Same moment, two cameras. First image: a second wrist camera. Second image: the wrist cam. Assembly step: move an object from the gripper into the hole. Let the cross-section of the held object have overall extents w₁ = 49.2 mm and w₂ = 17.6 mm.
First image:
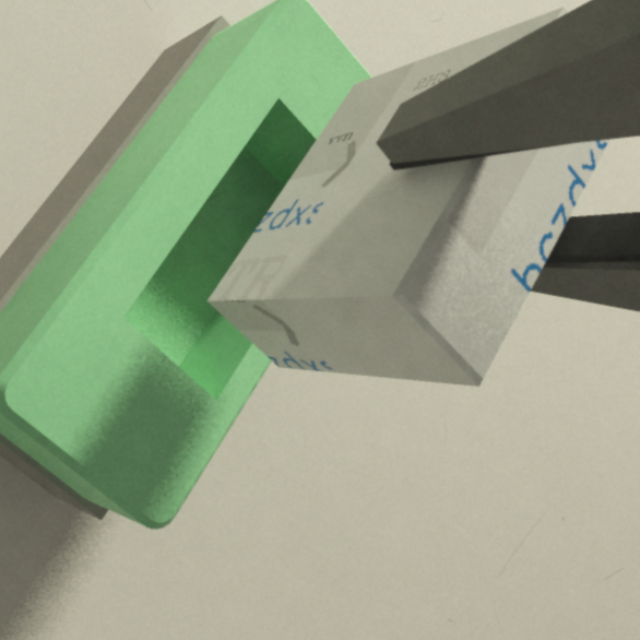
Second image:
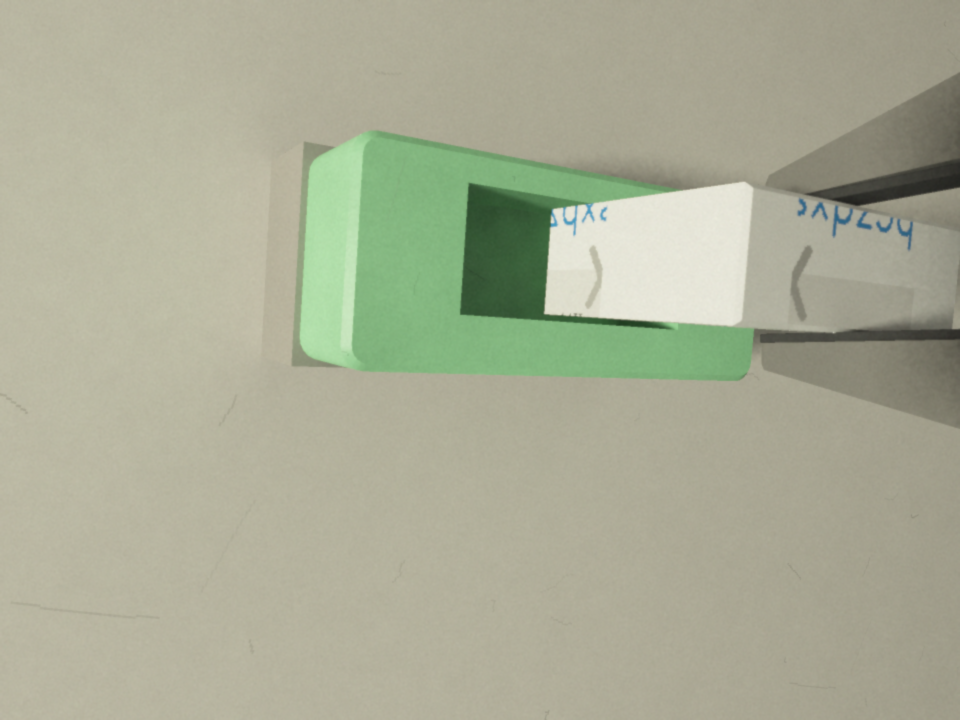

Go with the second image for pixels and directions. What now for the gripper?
It's lined up and straight, so push it straight in.
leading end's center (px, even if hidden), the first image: [315, 221]
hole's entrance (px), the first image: [248, 244]
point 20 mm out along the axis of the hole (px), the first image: [315, 234]
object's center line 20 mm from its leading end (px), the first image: [400, 207]
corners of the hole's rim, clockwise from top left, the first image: [278, 97], [355, 182], [216, 400], [123, 317]
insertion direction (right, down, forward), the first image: [-0.45, 0.04, 0.89]
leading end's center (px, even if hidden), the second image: [653, 274]
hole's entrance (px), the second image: [582, 263]
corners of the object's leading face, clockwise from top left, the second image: [552, 214], [744, 244], [737, 323], [545, 309]
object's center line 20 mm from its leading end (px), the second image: [739, 273]
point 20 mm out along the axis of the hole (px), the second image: [646, 259]
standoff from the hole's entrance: 22.4 mm
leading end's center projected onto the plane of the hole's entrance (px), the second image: [581, 276]
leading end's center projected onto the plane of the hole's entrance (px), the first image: [239, 234]
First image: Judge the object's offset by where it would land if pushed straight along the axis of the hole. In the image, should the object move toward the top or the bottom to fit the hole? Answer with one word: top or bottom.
bottom
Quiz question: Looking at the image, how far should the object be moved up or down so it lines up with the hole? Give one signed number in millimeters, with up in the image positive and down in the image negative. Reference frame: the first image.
-2.2 mm
